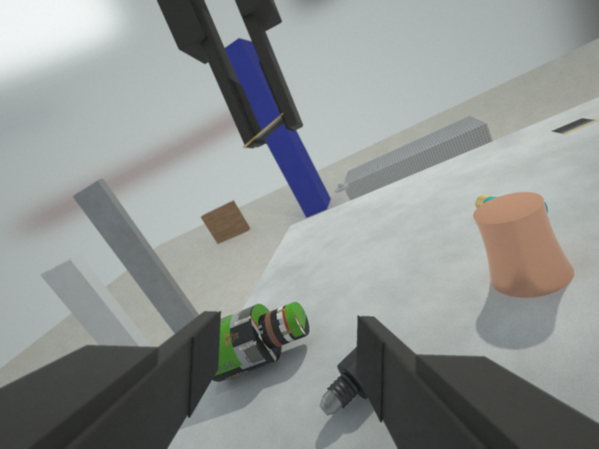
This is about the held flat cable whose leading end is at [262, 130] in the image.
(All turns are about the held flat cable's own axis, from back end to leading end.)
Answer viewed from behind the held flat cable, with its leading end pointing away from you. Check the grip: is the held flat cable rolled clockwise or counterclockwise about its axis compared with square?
Clockwise
